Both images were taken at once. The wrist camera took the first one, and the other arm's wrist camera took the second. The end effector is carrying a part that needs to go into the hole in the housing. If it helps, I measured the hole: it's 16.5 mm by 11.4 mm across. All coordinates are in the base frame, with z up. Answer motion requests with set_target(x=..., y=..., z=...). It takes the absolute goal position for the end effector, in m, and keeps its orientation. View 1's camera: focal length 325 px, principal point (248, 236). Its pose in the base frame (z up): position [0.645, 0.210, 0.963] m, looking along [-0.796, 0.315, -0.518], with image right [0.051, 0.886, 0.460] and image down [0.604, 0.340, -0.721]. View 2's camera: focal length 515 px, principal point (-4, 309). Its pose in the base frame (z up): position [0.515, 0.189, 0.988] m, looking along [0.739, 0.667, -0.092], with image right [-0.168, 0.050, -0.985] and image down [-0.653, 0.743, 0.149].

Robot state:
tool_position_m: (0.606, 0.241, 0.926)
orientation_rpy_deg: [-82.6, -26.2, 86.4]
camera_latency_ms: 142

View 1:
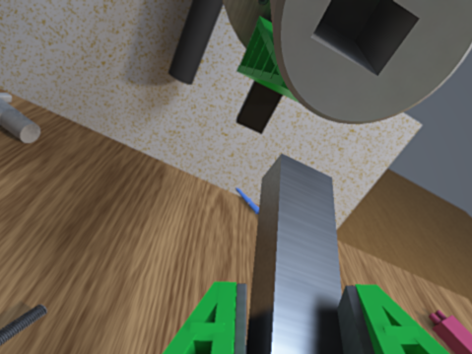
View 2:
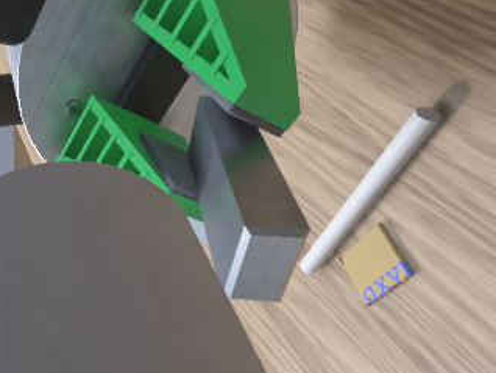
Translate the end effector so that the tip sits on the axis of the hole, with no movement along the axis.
set_target(x=0.611, y=0.236, z=0.957)
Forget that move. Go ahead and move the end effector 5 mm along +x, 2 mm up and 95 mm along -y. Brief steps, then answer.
Now at (0.606, 0.241, 0.926)
Move by (0.005, -0.095, 0.002)
x: 0.606 + 0.005 = 0.611
y: 0.241 - 0.095 = 0.146
z: 0.926 + 0.002 = 0.928
Final answer: set_target(x=0.611, y=0.146, z=0.928)
